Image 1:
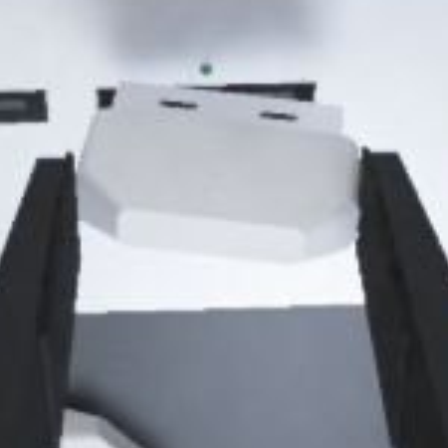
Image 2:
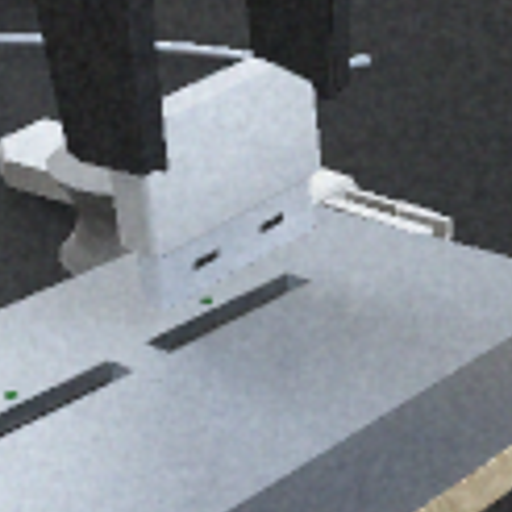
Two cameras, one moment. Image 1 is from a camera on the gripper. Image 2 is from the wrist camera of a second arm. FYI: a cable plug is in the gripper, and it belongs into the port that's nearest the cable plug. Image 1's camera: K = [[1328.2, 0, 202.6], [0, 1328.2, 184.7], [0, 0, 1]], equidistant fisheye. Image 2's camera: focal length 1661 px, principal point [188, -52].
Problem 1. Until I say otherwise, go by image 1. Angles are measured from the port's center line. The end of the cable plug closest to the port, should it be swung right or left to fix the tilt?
It should be swung left.
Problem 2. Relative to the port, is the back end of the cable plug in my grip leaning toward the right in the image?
No
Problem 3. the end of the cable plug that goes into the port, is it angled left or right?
right
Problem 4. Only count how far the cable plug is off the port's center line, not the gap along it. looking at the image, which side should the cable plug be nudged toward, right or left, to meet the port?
left
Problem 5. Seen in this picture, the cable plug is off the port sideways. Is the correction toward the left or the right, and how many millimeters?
Toward the left, 3.5 mm
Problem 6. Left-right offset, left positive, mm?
-3.5 mm
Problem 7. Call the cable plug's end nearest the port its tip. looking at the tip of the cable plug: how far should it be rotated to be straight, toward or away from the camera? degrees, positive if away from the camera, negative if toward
+1.9°
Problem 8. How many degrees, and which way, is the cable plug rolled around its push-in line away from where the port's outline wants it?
5.0° clockwise.
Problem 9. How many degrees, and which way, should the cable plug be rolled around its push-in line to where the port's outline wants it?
5.0° counterclockwise.
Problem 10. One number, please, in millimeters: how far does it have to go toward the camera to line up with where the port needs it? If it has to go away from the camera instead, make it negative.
-2.3 mm
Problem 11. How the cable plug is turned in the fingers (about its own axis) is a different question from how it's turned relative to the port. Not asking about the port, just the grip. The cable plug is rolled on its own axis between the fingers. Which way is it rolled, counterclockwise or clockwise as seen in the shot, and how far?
Clockwise, 5.0°
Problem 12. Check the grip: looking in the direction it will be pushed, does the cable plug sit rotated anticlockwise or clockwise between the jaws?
It sits rotated clockwise between the jaws.
